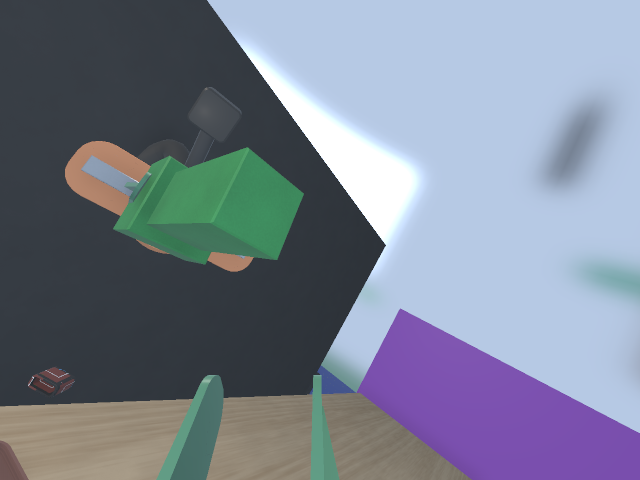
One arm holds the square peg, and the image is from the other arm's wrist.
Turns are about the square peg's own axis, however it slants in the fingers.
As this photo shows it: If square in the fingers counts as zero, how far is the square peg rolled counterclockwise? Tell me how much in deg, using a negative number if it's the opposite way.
+4
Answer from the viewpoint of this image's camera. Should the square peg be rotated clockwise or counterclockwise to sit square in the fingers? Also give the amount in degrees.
Clockwise, 4°
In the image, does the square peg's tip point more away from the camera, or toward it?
Toward
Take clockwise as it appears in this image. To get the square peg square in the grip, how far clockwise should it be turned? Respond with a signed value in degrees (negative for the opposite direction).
+4
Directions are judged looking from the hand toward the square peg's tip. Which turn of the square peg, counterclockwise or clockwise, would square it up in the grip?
Counterclockwise
